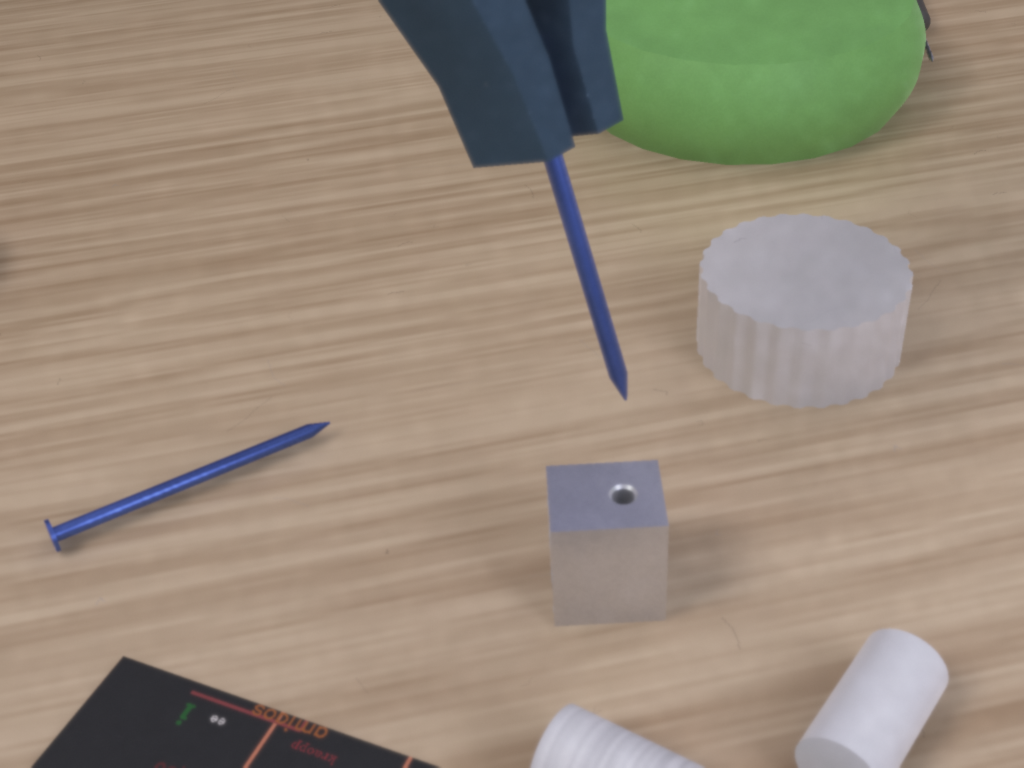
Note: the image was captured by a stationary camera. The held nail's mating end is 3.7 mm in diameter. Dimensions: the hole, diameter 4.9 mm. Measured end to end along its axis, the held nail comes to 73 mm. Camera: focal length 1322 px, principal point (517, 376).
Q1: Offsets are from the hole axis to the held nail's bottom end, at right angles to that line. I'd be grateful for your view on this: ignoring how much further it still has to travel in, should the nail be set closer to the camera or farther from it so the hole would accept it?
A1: closer
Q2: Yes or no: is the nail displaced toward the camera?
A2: No
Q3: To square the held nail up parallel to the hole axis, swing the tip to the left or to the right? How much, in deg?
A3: Left, 16 degrees
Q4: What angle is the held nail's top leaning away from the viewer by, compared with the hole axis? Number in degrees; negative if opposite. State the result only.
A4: 16
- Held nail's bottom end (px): (625, 399)
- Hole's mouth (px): (623, 494)
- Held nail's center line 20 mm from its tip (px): (598, 308)
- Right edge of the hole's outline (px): (634, 494)
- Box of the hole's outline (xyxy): [611, 486, 634, 502]
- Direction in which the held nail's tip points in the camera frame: [0.29, 0.89, 0.35]
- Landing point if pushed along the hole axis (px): (625, 492)
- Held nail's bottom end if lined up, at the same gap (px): (623, 402)
